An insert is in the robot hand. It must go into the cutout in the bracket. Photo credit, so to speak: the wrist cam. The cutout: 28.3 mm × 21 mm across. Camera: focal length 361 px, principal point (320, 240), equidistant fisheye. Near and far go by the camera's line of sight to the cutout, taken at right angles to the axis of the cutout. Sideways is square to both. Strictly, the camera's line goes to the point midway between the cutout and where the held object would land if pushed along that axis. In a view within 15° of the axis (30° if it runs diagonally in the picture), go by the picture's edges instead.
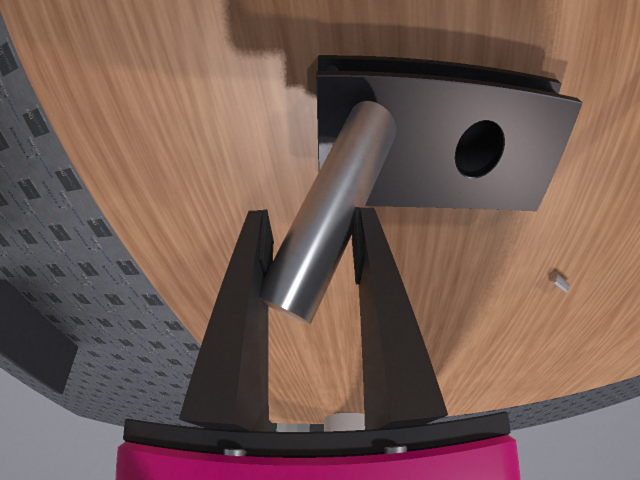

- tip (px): (372, 125)
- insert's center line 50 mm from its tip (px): (313, 247)
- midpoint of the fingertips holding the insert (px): (311, 224)
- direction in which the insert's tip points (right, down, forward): [0.41, -0.86, 0.29]
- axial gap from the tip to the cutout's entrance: 6 mm
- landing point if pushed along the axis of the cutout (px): (371, 117)
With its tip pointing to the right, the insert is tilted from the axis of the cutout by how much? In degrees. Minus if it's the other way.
+32
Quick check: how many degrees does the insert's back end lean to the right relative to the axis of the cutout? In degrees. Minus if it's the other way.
-32
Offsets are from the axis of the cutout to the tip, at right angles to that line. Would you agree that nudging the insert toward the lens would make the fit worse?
Yes
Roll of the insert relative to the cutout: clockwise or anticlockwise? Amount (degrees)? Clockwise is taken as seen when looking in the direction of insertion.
clockwise, 2°
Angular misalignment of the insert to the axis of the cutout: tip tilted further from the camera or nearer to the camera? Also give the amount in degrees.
nearer, 9°
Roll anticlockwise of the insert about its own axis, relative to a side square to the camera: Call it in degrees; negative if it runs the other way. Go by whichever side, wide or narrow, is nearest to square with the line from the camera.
+13
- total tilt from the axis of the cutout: 33°
